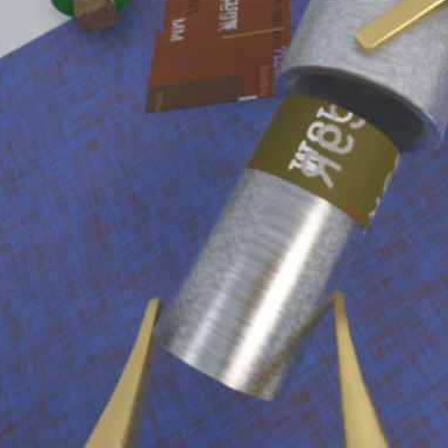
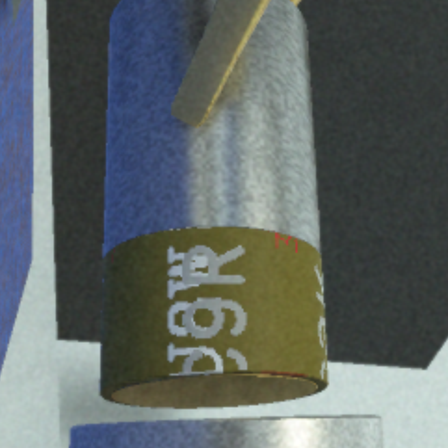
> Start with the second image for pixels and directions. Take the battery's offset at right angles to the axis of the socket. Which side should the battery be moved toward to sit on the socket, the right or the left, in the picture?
right
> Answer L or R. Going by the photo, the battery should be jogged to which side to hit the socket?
R
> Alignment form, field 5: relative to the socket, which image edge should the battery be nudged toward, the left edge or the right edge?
Right edge
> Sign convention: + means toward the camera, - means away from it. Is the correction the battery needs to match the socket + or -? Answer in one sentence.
The correction is +.
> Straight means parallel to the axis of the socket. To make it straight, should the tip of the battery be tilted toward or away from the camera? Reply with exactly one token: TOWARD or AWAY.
AWAY
